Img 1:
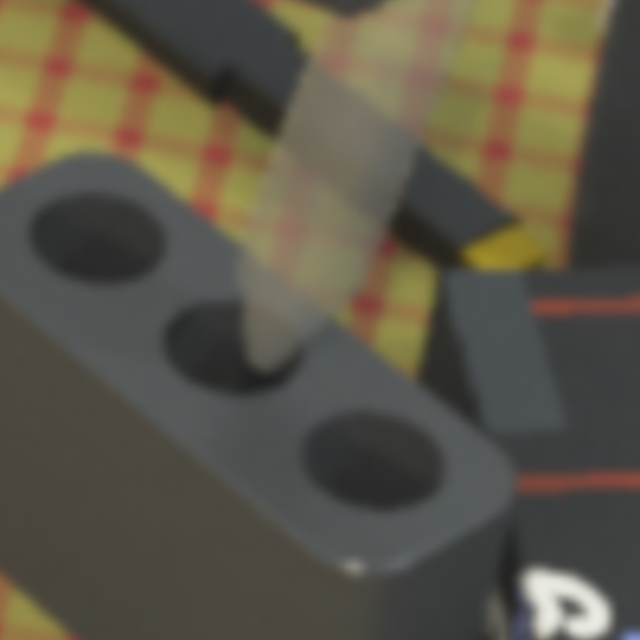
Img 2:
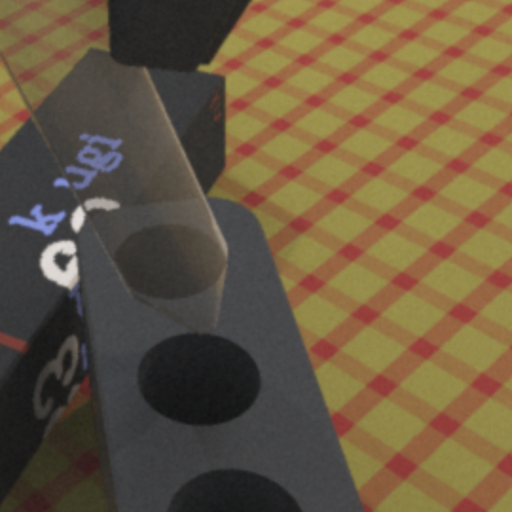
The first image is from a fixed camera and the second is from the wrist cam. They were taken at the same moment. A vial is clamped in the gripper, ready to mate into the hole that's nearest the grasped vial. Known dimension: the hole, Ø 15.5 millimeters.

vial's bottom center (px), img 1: (261, 361)
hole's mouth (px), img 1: (232, 347)
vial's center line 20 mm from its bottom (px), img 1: (325, 201)
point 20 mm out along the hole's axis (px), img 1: (257, 205)
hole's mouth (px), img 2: (198, 377)
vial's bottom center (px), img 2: (204, 323)
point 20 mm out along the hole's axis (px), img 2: (196, 264)
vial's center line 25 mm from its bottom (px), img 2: (139, 194)
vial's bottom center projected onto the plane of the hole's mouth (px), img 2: (204, 341)
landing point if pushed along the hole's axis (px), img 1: (257, 384)

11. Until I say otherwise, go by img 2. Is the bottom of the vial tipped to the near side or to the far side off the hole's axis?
far side

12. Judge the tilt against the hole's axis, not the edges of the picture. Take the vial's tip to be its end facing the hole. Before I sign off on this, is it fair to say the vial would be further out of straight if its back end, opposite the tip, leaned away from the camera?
No

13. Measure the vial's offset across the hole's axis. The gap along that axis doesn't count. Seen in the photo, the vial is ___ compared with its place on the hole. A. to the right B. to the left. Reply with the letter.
A

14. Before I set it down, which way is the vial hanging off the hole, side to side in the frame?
Right

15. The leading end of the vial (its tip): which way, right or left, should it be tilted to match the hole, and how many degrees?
Left, 17°

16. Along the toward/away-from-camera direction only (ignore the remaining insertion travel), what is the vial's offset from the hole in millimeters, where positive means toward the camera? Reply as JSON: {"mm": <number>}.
{"mm": -6}

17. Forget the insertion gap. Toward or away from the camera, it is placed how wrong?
Too far away from the camera
